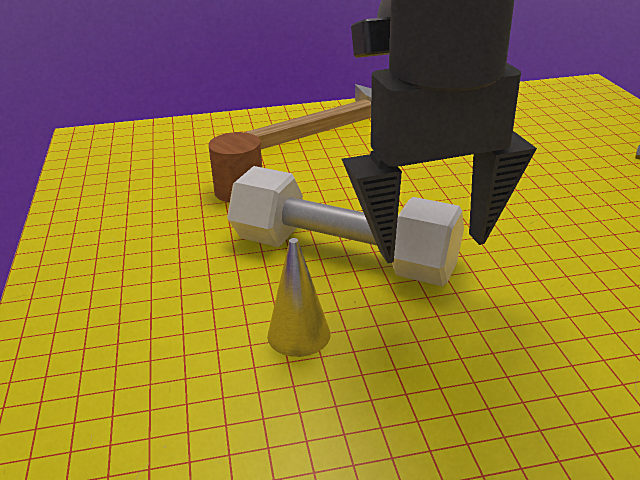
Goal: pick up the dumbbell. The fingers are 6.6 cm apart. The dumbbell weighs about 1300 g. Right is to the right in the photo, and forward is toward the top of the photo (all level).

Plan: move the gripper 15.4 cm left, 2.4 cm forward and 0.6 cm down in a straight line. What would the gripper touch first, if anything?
The dumbbell
